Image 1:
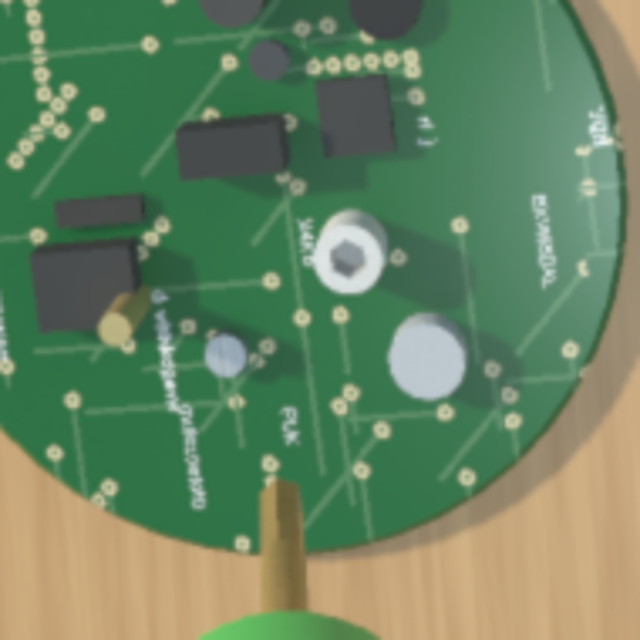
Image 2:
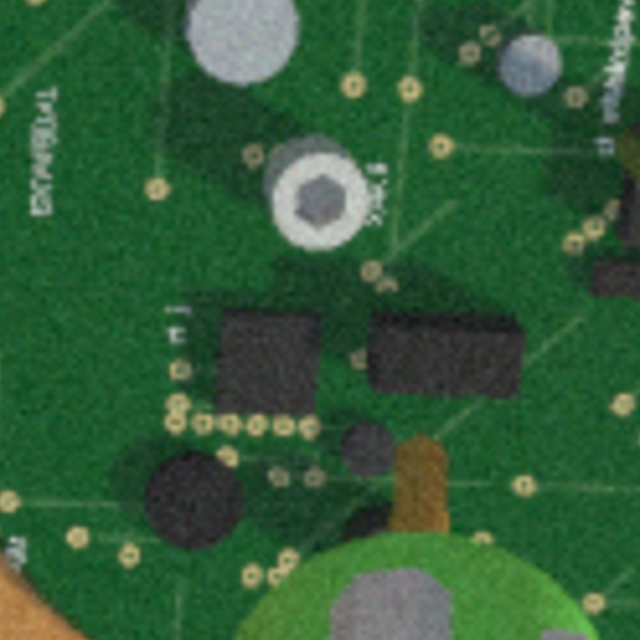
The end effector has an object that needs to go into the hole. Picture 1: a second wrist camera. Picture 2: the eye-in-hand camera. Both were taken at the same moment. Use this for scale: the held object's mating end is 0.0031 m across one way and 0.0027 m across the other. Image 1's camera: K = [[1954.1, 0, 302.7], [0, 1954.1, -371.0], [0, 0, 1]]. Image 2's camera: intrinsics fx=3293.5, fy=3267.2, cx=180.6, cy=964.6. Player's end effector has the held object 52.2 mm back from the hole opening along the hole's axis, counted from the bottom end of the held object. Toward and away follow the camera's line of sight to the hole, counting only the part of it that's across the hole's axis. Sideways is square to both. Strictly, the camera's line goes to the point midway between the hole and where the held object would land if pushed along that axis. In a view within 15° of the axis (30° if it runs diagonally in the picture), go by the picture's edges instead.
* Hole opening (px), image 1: (347, 259)
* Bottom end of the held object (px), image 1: (281, 498)
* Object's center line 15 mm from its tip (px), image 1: (283, 598)
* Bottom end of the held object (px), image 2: (420, 458)
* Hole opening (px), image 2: (320, 201)
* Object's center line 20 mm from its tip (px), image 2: (418, 592)
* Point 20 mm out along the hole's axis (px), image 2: (366, 288)
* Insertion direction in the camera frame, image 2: [-0.11, -0.48, 0.87]
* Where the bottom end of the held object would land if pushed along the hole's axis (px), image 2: (290, 198)
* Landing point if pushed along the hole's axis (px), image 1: (369, 258)
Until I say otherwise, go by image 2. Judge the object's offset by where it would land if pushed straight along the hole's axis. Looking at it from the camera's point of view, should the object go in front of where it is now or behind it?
behind
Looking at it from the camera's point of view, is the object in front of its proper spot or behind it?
front
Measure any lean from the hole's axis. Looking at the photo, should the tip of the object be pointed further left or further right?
It should be pointed further left.
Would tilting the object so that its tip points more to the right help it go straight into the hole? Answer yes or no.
no
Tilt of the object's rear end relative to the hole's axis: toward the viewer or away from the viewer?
Toward
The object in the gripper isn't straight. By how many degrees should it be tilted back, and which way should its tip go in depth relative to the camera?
5°, tip toward the camera
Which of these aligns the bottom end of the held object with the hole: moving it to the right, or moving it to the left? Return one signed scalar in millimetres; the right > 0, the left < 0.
2
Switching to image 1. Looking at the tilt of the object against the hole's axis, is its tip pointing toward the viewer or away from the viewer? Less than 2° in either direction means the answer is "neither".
Away
